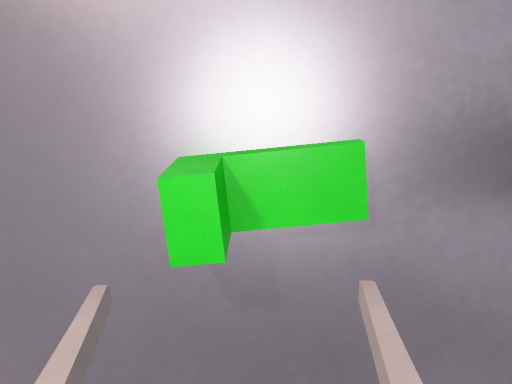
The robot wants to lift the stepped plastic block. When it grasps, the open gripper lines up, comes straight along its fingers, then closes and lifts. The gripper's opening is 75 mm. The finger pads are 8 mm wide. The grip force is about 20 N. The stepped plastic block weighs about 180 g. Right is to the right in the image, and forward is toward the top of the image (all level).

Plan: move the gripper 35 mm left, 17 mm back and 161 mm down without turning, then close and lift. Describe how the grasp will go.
It's held firmly, and lifts cleanly.
